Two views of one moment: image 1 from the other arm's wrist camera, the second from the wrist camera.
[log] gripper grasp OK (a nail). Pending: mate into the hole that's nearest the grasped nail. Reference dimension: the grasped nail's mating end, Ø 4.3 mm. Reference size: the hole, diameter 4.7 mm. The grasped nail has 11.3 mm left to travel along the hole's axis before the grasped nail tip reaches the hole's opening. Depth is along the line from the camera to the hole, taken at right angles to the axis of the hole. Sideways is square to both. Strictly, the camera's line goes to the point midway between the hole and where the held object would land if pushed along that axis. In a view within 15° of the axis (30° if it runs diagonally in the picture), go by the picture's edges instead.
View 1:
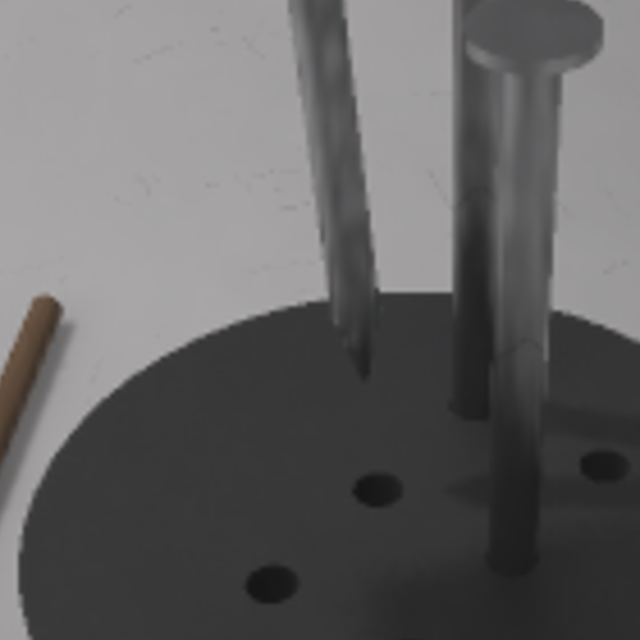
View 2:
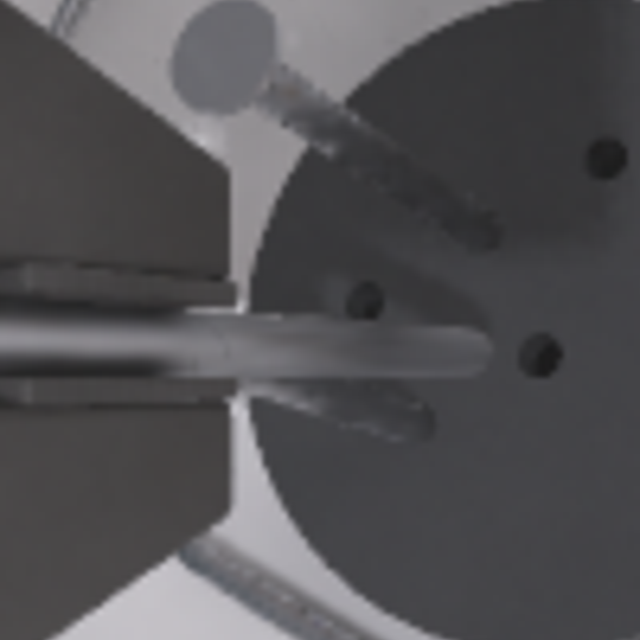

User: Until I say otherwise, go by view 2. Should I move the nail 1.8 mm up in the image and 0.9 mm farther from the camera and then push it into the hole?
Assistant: Not yet. Tilt the nail's tail end 9° up in the image and 5° farther from the camera, pivoting on its tip. Then make that move, and guide it straight in.
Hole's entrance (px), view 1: [378, 489]
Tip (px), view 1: [364, 379]
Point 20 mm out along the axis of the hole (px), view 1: [370, 311]
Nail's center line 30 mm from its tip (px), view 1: [320, 34]
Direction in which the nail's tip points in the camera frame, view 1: [0.10, 0.80, 0.60]
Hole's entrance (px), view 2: [539, 355]
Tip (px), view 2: [495, 353]
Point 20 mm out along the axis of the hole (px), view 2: [458, 310]
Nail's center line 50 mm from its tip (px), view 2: [180, 343]
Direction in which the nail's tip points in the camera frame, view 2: [0.41, 0.00, 0.91]
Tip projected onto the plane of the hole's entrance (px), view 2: [539, 375]
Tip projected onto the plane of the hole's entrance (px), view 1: [369, 476]
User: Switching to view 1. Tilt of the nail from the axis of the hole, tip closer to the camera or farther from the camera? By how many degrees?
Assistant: Closer, 10°
